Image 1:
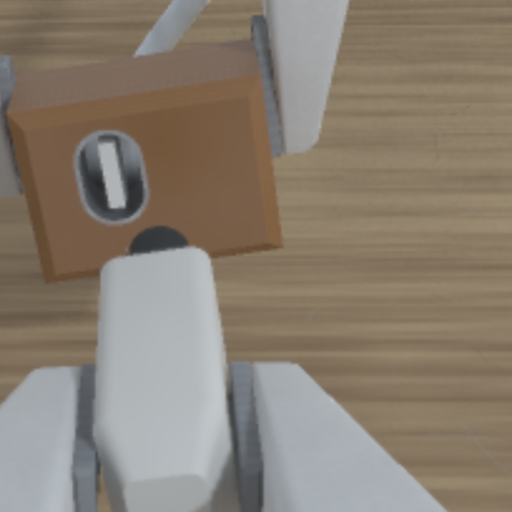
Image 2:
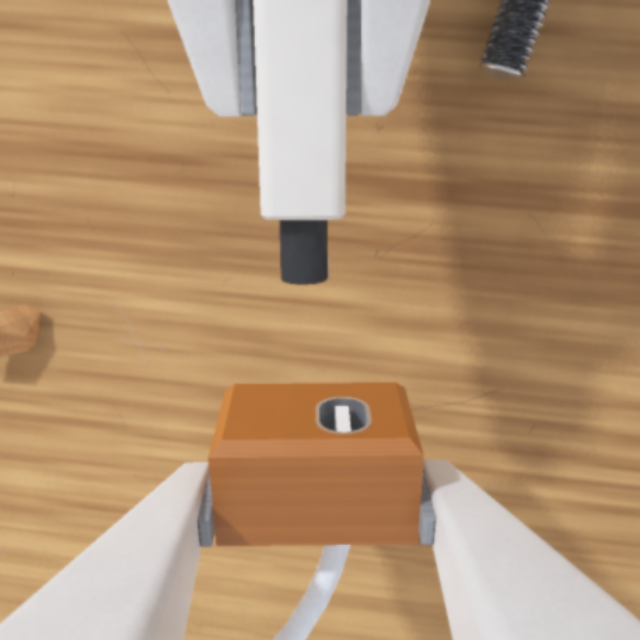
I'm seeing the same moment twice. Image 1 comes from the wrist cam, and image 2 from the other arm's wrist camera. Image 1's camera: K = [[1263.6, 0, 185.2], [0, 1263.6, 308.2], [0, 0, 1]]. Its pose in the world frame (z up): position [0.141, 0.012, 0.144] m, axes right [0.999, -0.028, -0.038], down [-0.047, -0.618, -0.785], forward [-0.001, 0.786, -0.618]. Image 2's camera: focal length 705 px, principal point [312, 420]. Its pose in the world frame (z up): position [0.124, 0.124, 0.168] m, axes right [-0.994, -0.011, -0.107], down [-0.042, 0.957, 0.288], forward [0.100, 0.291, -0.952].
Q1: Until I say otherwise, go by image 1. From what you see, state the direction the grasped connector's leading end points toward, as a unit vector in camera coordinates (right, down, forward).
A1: [-0.03, -0.53, 0.85]

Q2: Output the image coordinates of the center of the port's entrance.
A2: [111, 178]

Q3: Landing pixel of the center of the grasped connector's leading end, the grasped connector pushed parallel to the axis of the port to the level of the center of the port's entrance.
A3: [161, 195]

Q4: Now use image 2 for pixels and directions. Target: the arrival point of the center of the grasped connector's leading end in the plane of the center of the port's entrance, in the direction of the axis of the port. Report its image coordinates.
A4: [306, 405]

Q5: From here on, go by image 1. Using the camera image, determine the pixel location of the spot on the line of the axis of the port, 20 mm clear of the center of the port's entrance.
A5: [107, 238]

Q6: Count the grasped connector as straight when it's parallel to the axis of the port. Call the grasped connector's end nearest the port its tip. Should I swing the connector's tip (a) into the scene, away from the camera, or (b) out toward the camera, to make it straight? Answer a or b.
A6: a

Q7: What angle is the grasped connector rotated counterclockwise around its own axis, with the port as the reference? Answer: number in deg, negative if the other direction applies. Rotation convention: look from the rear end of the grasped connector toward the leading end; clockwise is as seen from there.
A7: +0.1

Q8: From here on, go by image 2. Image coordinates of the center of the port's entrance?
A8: [343, 414]

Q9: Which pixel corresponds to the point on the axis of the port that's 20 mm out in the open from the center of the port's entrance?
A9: [344, 302]

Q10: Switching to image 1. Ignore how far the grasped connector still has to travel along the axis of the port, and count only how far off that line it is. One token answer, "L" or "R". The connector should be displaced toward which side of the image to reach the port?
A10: L

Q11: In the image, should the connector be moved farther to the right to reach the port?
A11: No

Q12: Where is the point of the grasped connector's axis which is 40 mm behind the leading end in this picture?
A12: [169, 481]

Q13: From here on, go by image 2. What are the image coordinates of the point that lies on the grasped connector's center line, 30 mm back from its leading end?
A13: [301, 70]

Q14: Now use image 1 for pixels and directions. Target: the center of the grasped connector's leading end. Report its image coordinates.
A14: [162, 267]

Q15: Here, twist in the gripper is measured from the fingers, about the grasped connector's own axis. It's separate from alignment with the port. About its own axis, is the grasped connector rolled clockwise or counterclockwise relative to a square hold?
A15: counterclockwise

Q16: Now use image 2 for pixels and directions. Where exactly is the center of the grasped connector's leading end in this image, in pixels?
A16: [304, 277]

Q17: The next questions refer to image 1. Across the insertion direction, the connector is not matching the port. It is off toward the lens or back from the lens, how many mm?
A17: Back from the lens, 2 mm.

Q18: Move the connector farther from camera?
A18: No
